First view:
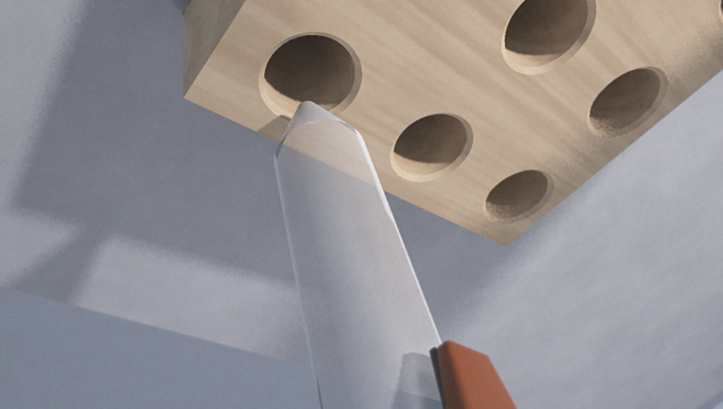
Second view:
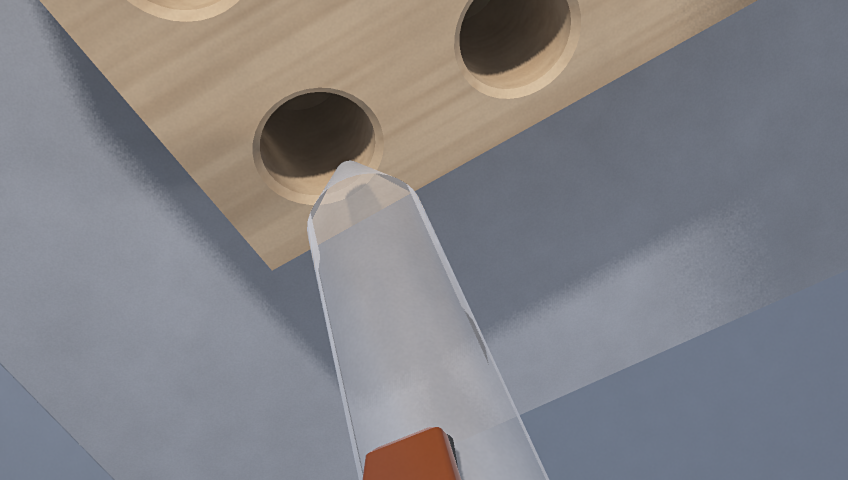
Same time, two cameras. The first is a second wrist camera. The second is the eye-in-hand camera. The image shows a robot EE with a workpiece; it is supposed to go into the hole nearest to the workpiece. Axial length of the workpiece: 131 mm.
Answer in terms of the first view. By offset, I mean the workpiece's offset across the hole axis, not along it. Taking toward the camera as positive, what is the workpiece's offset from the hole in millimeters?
-8 mm

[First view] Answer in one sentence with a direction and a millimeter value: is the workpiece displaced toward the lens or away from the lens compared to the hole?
It is displaced 8 mm away from the lens.

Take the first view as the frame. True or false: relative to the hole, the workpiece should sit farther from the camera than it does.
False

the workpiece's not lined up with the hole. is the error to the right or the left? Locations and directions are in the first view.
to the left
